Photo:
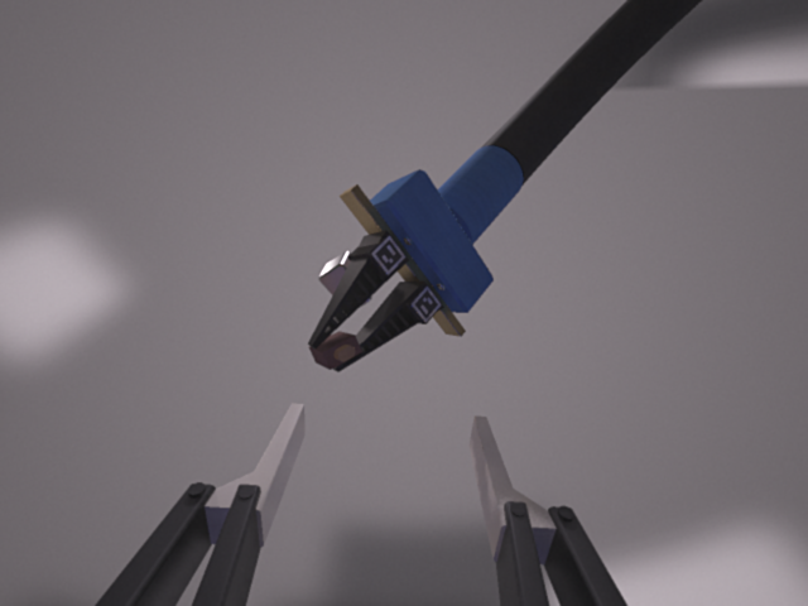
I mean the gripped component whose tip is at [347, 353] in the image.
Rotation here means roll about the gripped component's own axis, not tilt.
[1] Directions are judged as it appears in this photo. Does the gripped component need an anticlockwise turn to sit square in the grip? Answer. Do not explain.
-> yes
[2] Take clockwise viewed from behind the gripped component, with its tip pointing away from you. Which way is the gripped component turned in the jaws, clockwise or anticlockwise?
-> anticlockwise
